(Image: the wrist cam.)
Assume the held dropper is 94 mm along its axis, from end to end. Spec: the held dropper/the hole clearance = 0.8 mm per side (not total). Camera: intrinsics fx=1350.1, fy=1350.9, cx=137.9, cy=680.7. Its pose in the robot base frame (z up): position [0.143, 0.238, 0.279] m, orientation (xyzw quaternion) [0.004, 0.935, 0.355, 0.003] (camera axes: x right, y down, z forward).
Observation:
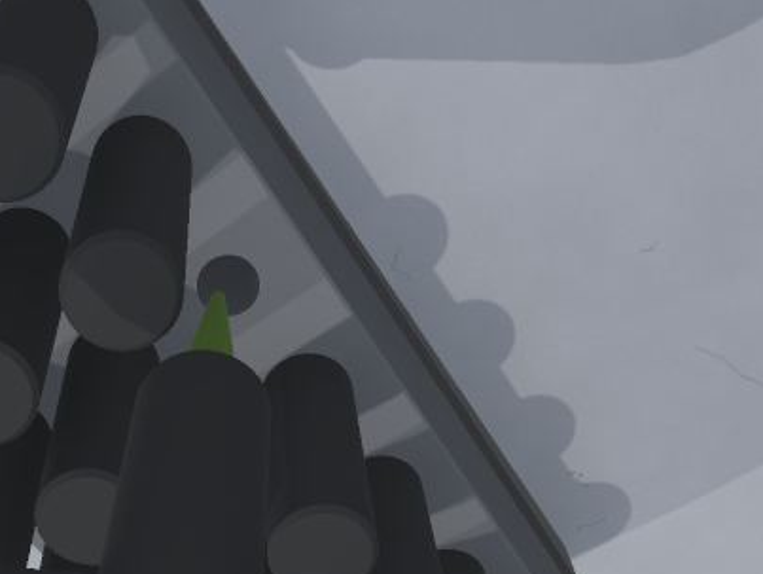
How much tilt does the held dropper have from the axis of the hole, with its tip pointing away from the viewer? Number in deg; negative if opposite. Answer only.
-1
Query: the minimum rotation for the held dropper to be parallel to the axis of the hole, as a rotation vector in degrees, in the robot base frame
[1, -3, 0]
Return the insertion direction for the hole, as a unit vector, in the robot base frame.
[-0.05, 0.07, -1.00]
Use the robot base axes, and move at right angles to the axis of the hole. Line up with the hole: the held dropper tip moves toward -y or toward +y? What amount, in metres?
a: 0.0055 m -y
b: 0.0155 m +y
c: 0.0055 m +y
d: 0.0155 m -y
b
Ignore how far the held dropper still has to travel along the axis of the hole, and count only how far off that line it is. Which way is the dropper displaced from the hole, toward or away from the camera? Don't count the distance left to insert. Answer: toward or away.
toward
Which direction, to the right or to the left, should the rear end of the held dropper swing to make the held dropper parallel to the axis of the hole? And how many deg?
right, 3°
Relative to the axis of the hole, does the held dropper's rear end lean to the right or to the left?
left
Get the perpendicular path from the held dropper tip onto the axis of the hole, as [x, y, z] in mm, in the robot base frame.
[-2.0, 15.5, 1.1]
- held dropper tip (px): (218, 297)
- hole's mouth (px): (228, 285)
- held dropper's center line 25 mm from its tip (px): (208, 371)
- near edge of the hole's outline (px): (228, 254)
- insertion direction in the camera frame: [0.05, -0.61, 0.79]
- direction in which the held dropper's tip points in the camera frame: [0.10, -0.63, 0.77]
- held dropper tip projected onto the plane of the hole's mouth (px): (219, 200)
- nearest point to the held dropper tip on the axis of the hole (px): (228, 391)
